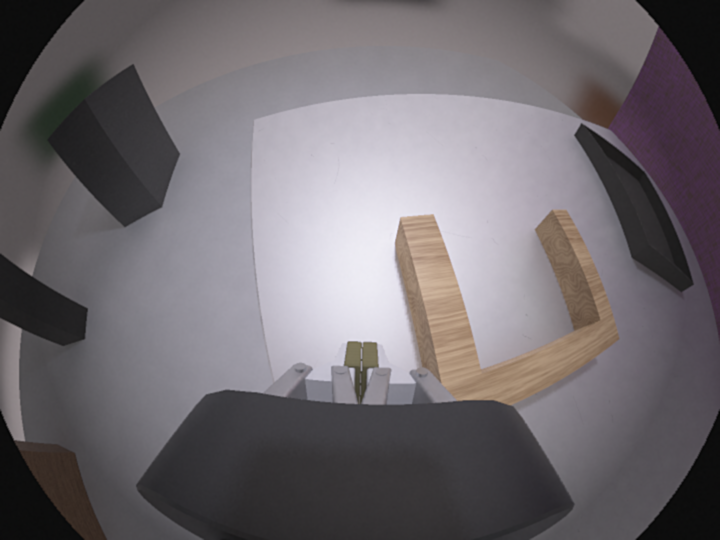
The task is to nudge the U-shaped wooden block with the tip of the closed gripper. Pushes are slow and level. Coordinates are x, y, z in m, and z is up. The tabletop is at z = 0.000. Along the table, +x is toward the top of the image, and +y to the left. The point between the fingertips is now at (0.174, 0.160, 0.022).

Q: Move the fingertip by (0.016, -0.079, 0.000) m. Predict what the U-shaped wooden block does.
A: It slides along with almost no turn.

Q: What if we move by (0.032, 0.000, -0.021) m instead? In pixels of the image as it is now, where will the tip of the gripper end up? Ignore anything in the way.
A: (361, 312)

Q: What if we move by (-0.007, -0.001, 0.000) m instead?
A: (363, 378)
